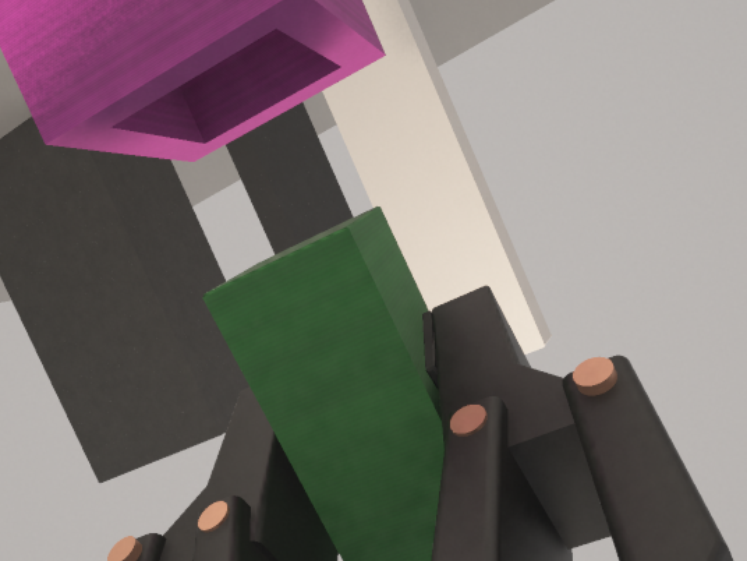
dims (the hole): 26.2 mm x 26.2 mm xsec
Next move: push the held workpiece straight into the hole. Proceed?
Not yet. Tilt the held workpiece's tail end 2 deg to the left and 8 deg toward the viewer, pivoting on its leading end. Then guide it straight in.

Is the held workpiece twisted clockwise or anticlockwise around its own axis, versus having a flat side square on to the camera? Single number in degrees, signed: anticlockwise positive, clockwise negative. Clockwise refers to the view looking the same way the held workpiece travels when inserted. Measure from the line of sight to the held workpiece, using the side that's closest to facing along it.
19

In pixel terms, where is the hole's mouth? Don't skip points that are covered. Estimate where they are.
[235, 94]

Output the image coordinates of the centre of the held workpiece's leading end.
[296, 247]

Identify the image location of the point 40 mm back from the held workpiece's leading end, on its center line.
[411, 479]

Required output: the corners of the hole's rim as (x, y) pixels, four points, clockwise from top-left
[110, 127], [276, 28], [341, 66], [205, 143]

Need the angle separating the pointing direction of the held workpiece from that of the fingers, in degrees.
69 deg

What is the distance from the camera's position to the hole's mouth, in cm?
11.6 cm

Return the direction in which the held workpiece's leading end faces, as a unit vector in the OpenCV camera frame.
[-0.43, -0.88, -0.21]

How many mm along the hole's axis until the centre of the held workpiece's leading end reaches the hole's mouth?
23.2 mm

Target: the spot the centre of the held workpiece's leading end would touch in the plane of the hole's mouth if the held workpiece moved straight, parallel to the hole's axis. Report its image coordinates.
[229, 98]
